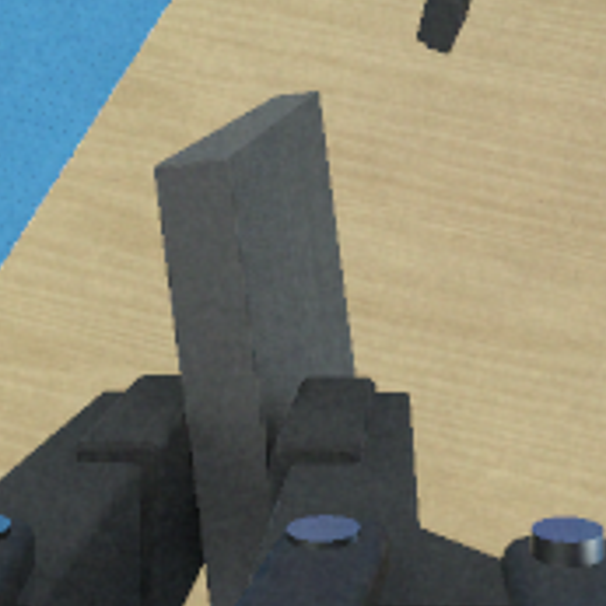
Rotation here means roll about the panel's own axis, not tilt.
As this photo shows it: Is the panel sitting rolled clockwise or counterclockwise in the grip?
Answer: Counterclockwise

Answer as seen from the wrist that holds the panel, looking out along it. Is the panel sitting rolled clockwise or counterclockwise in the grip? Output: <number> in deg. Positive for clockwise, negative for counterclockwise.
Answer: -8

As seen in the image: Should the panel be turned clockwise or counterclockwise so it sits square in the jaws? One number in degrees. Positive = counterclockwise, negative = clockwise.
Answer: -8
